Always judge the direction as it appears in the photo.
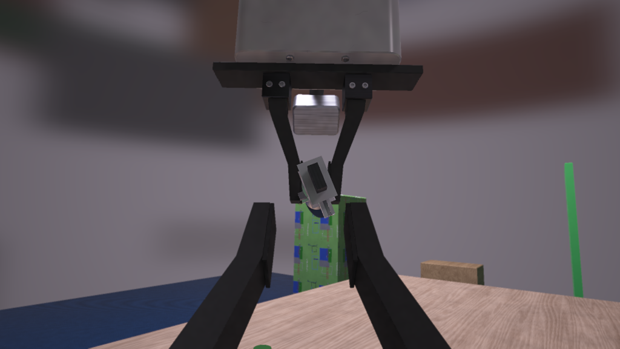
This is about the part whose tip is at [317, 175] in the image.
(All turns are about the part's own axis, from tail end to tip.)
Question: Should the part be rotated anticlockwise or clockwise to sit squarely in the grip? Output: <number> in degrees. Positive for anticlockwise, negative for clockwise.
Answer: -22

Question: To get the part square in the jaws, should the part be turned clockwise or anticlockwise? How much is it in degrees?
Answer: clockwise, 22°
